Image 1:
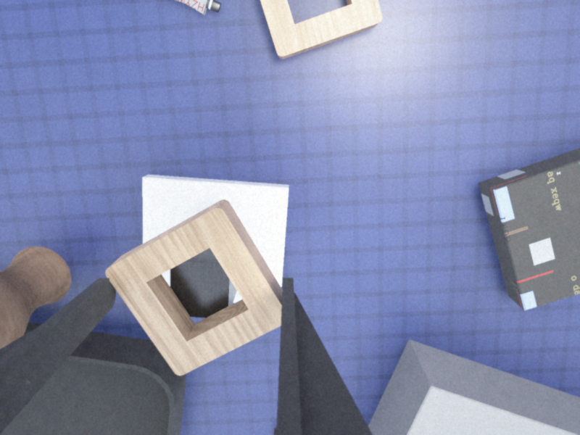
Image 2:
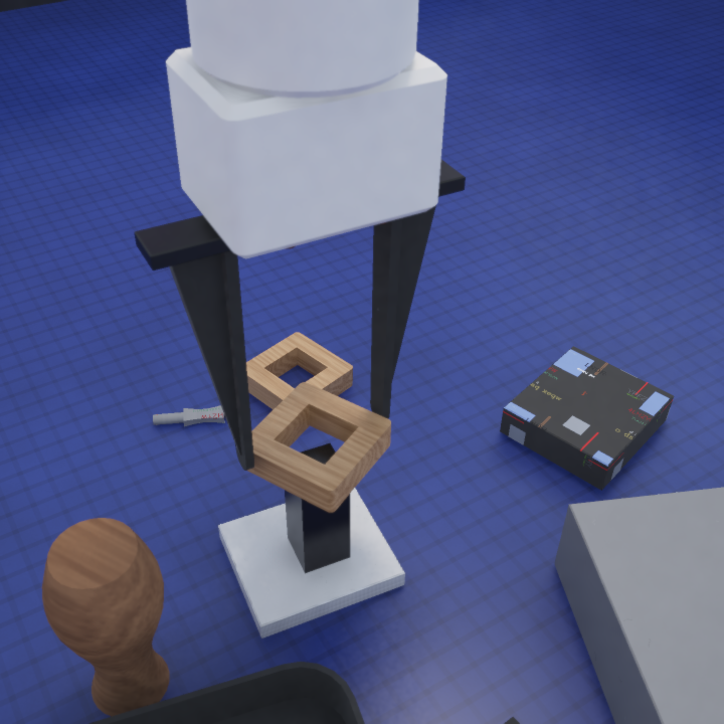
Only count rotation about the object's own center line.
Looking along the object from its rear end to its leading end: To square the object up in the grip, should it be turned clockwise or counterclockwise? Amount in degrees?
clockwise, 29.4 degrees
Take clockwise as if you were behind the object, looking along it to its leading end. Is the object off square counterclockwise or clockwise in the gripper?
counterclockwise
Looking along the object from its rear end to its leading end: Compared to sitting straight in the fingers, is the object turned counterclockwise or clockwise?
counterclockwise
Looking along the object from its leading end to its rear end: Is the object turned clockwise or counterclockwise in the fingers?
clockwise
